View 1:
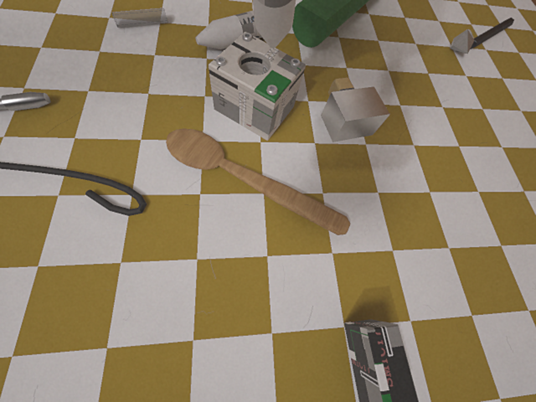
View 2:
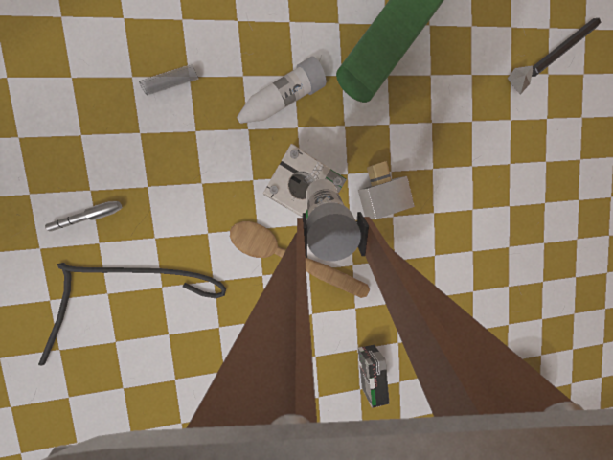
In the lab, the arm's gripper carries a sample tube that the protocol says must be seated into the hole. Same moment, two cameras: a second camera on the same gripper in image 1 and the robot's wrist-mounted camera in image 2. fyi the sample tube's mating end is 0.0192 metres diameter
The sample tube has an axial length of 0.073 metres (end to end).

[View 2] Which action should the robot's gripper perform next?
Swing the sample tube's back end 6° right and 22° toward the top of the picture, pivoting on its tip. Move the sample tube 9.5 mm left and 1.3 mm toward the top of the picture. Then push it straight in.
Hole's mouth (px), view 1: (254, 62)
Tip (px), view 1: (272, 43)
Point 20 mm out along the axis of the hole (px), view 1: (257, 28)
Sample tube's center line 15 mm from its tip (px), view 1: (273, 23)
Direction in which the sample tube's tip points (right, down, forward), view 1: [0.00, 0.00, 1.00]
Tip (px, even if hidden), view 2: (319, 185)
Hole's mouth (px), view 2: (302, 185)
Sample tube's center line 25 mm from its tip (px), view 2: (322, 198)
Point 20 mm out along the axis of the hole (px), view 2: (306, 182)
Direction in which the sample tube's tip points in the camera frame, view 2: [-0.04, -0.46, 0.89]
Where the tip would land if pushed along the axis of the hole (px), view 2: (315, 187)
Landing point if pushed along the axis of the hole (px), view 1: (269, 65)
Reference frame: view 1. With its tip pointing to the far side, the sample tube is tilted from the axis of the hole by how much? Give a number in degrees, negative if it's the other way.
22
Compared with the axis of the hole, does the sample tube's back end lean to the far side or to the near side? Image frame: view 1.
Near side
